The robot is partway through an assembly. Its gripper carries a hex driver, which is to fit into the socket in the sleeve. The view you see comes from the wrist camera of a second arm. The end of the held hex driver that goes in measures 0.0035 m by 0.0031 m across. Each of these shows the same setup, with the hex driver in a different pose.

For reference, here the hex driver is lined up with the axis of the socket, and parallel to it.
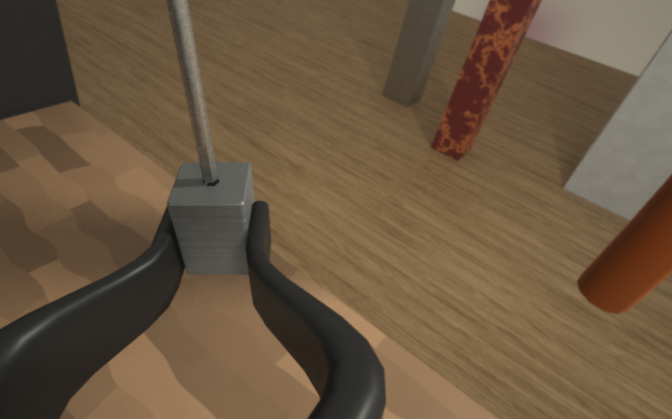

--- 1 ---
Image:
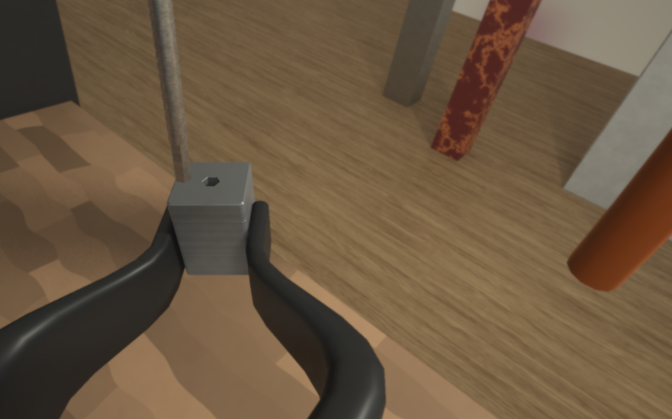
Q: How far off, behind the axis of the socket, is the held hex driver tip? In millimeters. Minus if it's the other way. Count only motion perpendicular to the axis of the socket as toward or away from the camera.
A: -6.1
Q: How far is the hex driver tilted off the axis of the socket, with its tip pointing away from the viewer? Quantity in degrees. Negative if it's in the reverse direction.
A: 5
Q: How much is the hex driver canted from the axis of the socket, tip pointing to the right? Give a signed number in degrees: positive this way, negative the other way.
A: -5

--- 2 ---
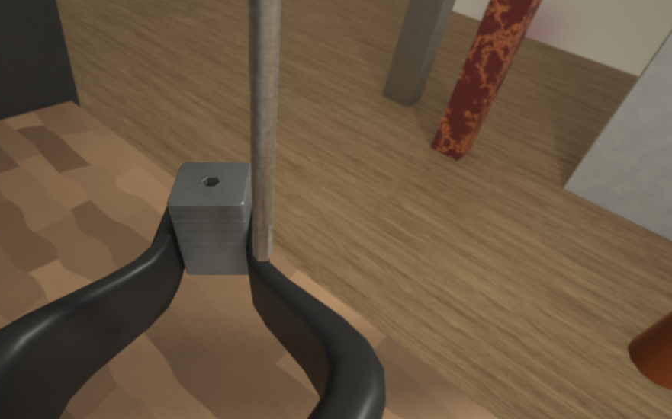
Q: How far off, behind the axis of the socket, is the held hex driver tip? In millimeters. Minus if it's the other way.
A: -28.5
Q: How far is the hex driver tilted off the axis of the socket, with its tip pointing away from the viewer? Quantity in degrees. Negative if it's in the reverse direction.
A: 7
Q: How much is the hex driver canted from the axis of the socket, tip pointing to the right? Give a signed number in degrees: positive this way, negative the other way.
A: -3

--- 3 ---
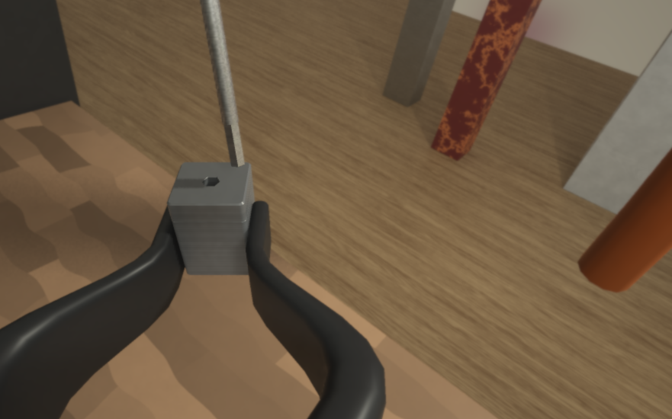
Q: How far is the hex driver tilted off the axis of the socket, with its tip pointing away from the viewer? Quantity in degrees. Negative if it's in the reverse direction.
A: -11
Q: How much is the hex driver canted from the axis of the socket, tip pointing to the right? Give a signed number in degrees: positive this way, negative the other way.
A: 2

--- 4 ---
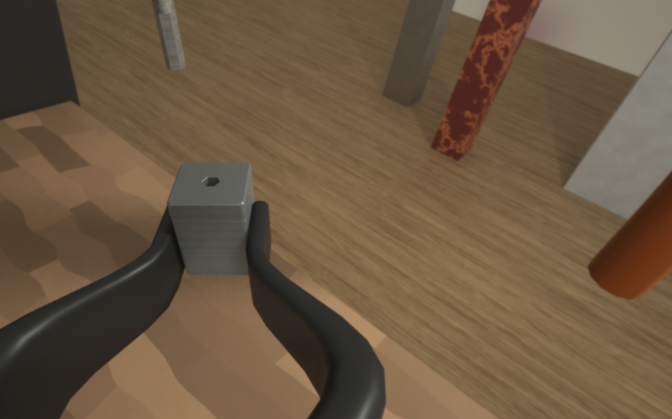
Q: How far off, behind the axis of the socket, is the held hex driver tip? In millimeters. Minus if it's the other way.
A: -2.0
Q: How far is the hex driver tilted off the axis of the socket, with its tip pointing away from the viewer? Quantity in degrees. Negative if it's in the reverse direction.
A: 0
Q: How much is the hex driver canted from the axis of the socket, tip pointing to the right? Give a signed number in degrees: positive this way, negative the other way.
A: 0

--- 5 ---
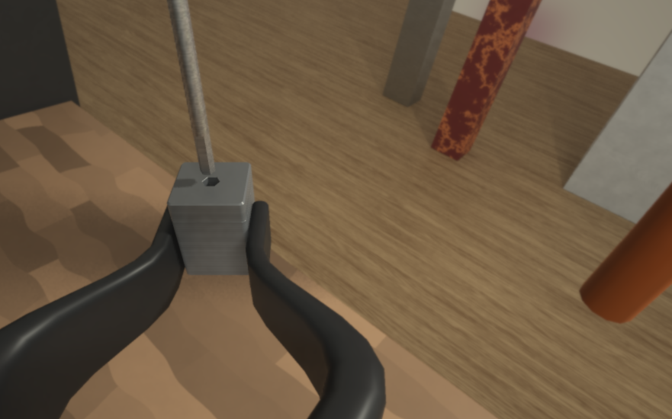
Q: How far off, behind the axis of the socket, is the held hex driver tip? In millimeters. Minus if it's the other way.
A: 0.1
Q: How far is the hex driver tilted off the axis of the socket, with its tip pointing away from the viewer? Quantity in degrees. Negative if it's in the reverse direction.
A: -2
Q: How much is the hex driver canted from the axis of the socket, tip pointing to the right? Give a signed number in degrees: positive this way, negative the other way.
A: 0

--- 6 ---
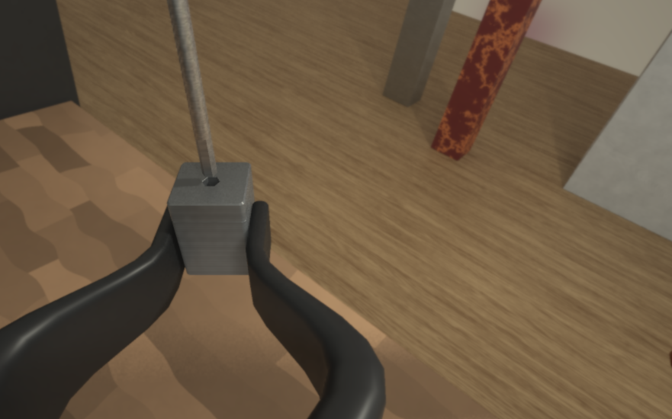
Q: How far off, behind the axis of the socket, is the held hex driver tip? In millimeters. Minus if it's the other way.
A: 0.1
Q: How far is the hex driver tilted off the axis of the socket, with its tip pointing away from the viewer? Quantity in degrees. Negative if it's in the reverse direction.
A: 0
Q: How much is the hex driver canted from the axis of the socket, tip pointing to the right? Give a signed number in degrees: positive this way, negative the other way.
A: 0

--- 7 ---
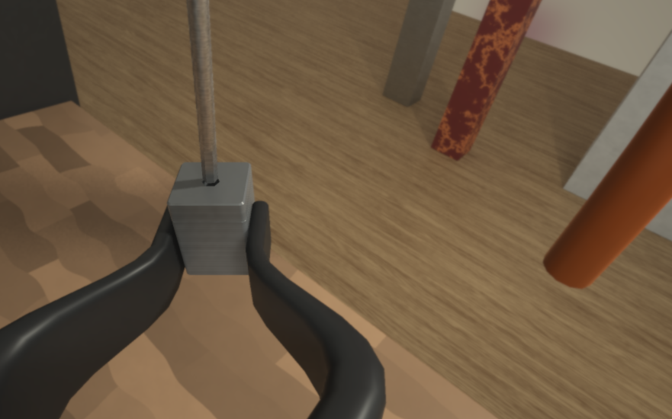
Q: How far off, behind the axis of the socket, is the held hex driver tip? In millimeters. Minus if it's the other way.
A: -0.1
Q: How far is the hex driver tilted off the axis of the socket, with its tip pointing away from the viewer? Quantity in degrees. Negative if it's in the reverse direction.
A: 10
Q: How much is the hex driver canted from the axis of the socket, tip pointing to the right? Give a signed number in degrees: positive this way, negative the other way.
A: -5
